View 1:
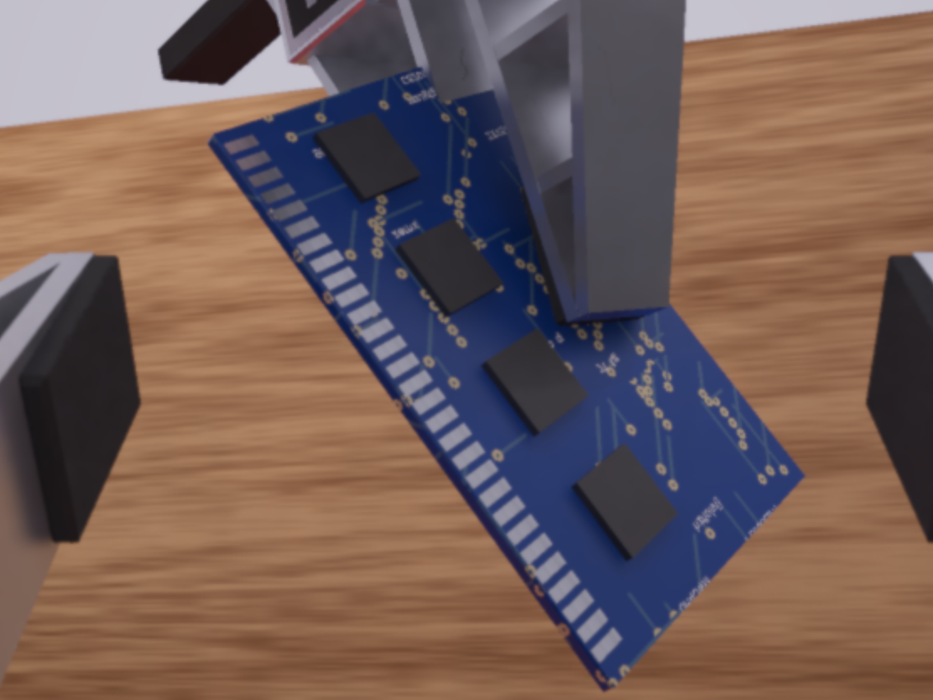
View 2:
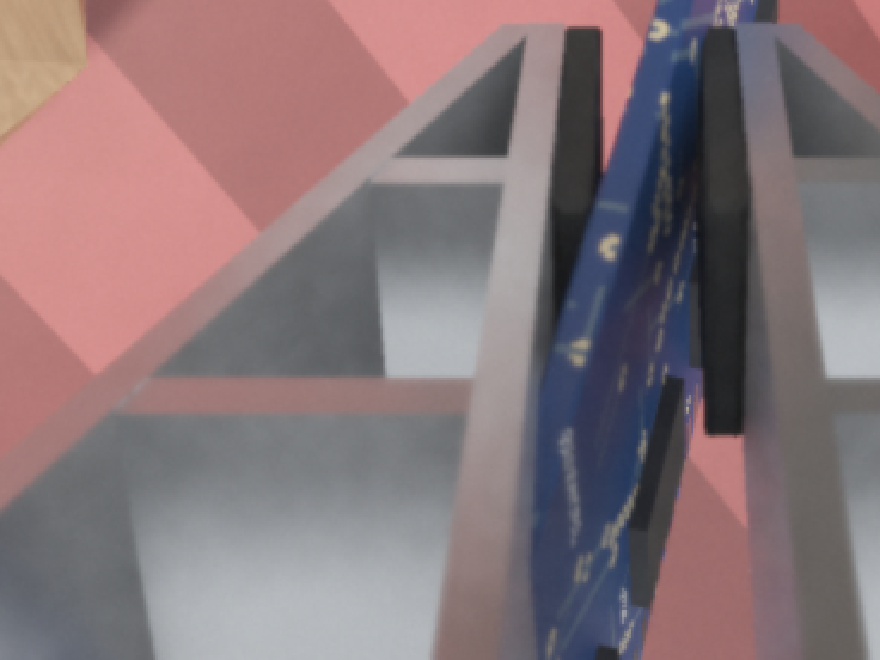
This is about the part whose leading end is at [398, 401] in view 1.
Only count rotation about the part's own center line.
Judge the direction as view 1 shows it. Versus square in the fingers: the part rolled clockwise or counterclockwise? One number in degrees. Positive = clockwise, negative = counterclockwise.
-13

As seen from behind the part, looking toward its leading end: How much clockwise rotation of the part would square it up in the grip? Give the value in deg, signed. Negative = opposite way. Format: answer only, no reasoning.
-13

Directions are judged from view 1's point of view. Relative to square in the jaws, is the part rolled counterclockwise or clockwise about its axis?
Counterclockwise
